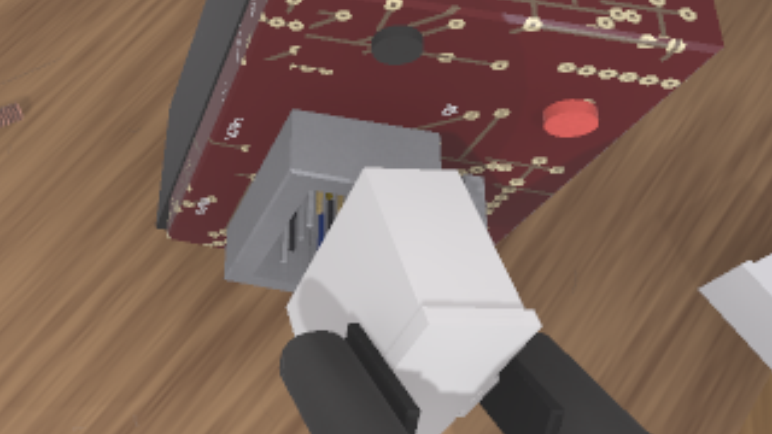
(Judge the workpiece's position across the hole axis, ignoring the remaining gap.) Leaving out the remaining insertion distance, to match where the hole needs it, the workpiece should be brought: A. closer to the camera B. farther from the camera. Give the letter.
B
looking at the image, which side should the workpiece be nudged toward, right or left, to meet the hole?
left
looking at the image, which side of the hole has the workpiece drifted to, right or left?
right
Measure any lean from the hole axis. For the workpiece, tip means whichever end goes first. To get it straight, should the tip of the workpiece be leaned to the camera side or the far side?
Lean it 9° to the camera side.
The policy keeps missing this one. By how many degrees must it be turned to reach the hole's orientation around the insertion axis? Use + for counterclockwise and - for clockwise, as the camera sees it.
3°
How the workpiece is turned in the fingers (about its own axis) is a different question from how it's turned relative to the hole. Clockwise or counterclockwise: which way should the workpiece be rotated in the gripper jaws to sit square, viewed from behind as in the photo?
Counterclockwise
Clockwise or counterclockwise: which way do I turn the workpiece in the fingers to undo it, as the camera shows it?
counterclockwise
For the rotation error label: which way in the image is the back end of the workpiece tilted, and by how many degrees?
Right, 16°
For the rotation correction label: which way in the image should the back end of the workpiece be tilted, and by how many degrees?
Left, 16°
